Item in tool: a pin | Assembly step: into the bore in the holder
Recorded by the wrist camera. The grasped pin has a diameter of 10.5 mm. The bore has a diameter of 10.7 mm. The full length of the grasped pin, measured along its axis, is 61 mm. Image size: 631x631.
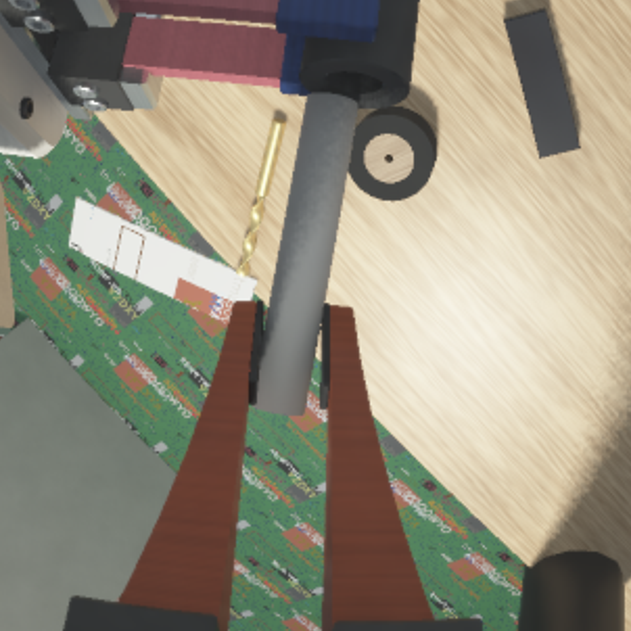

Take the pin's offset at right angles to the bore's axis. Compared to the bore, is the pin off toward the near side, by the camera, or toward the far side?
Toward the far side, 6.6 mm.
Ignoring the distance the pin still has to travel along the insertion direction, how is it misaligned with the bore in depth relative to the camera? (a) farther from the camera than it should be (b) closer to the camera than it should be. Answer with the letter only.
a
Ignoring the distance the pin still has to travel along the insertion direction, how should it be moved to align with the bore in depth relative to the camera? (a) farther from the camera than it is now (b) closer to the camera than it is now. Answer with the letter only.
b
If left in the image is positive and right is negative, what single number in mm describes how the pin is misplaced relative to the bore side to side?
+3.7 mm
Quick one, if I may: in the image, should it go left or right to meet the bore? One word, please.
right
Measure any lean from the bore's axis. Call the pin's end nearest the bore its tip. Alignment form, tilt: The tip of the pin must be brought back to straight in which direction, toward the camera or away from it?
The tip must be brought back 7° away from the camera.
